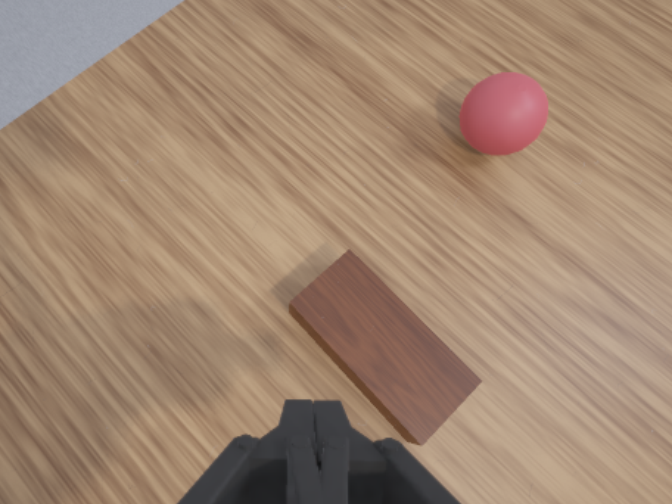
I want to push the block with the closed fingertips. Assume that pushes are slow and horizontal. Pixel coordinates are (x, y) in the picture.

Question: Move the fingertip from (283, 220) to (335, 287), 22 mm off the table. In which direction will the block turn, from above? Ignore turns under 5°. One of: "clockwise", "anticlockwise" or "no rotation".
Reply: no rotation

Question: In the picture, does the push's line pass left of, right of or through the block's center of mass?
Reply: Through it

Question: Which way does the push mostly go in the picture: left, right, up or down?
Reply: down
